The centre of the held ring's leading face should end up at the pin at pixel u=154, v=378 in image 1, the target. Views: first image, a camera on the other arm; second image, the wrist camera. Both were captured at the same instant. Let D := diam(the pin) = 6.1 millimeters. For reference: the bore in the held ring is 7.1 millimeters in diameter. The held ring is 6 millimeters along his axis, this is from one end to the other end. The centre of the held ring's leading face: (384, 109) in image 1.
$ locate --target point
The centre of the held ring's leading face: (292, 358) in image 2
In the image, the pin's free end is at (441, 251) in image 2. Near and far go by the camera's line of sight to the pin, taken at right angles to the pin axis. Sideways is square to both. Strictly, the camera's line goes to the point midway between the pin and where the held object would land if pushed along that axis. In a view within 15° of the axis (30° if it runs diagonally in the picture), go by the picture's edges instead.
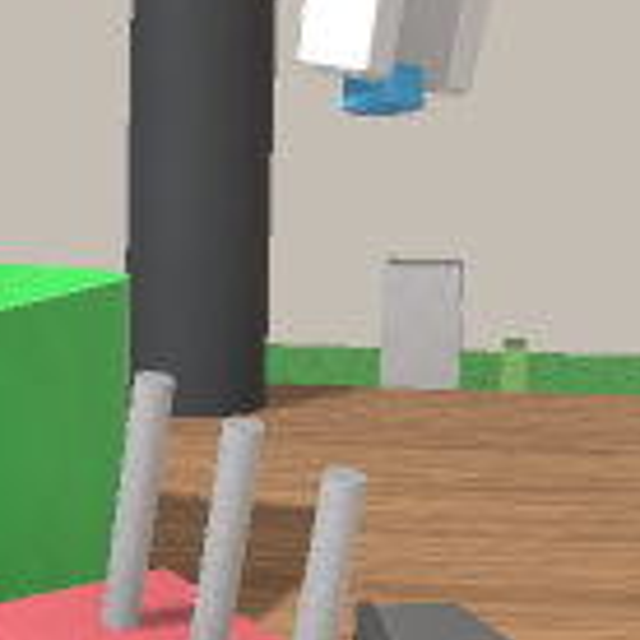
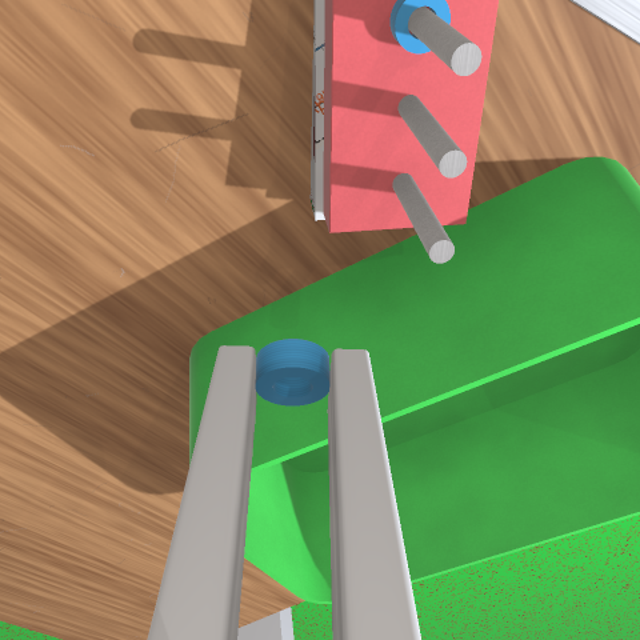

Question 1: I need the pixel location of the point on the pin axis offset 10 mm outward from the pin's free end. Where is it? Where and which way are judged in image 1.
(163, 316)

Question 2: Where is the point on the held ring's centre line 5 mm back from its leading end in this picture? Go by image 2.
(292, 382)

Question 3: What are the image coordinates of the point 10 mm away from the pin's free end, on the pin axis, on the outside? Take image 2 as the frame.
(453, 272)

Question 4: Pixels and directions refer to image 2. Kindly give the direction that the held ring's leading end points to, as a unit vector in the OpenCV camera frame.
[0.01, -0.87, 0.50]

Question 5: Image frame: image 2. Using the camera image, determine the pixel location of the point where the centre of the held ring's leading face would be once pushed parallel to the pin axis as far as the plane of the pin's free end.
(275, 252)

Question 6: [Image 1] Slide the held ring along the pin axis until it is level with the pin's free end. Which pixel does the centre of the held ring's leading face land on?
(345, 358)

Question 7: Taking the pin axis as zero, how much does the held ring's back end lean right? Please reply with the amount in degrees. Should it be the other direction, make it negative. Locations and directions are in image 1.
-11

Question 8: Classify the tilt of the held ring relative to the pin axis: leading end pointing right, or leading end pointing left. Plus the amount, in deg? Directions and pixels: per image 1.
right, 11 degrees

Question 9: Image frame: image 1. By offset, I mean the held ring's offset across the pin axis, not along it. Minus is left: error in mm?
30 mm

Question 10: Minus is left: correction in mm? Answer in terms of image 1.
-30 mm

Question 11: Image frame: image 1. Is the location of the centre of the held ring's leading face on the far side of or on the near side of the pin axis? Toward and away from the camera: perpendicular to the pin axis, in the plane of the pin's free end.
far side

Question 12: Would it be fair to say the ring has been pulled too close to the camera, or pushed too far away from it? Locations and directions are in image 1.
pushed

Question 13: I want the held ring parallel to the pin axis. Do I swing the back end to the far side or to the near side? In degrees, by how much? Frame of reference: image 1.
near side, 19 degrees

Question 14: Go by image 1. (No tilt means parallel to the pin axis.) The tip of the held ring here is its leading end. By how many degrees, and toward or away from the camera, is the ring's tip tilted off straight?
19 degrees, toward the camera.

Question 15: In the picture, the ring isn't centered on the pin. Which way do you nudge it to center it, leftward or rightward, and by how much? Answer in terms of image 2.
Rightward, 36 mm
